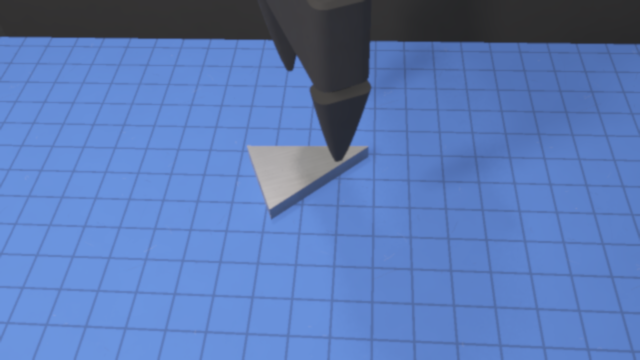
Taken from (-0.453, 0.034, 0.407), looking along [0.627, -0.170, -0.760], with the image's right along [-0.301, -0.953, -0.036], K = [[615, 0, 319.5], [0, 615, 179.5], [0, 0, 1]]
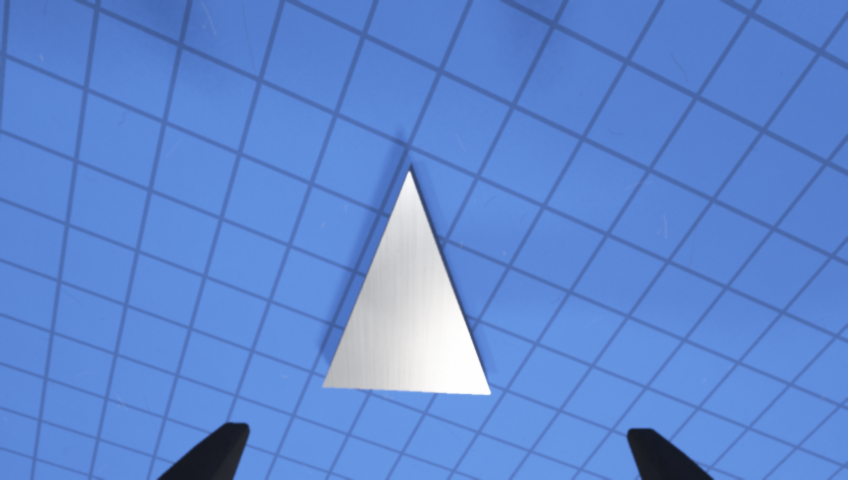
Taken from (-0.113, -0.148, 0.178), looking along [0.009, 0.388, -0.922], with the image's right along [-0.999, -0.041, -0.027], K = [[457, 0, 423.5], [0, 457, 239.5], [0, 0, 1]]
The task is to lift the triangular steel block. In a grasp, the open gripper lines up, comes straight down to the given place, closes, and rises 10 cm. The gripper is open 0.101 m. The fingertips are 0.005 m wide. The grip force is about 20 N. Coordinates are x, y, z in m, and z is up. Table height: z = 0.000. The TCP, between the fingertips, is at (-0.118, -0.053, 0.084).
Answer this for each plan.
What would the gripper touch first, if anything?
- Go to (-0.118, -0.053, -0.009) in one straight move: The table
